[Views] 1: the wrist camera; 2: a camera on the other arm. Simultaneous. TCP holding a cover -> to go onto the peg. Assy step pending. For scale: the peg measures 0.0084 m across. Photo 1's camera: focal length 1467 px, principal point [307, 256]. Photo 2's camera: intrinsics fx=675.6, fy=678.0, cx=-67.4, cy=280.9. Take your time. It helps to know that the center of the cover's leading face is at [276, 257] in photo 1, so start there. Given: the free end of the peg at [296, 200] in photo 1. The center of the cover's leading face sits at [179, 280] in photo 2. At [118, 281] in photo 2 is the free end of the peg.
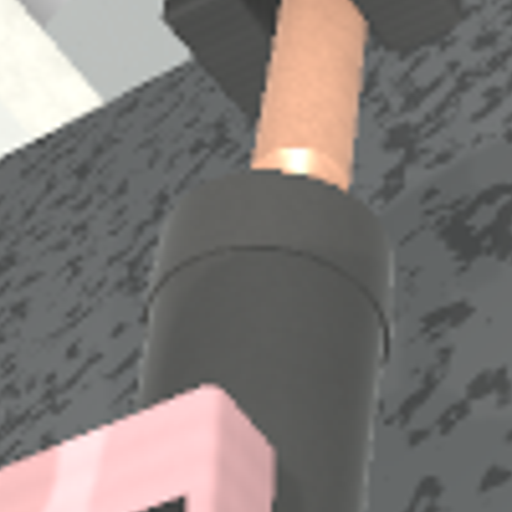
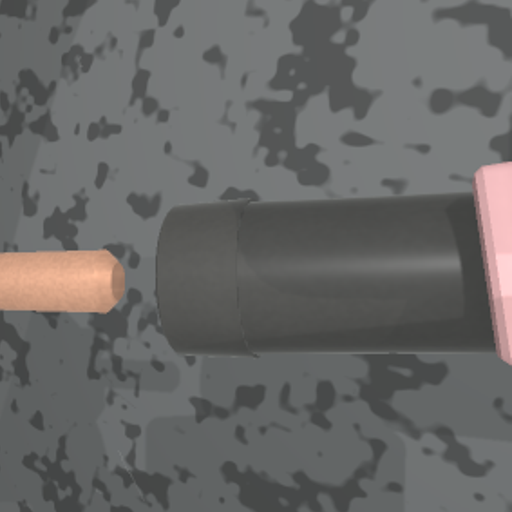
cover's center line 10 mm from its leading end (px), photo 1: [263, 351]
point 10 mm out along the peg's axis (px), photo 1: [284, 286]
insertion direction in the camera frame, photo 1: [0.09, -0.69, 0.71]
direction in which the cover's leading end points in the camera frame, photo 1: [0.08, -0.68, 0.73]
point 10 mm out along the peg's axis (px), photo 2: [196, 281]
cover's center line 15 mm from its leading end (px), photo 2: [320, 276]
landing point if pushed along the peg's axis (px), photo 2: [113, 280]
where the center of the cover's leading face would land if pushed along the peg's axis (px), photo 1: [287, 185]
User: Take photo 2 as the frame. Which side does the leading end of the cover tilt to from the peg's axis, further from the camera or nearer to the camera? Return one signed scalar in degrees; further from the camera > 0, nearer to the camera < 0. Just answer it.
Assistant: +0.6
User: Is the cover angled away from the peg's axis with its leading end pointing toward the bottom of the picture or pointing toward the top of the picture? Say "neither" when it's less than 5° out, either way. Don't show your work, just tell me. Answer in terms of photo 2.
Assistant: neither
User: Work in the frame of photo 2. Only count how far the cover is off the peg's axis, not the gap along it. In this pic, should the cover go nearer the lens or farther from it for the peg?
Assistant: Farther
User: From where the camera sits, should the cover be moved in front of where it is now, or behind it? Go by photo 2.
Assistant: behind
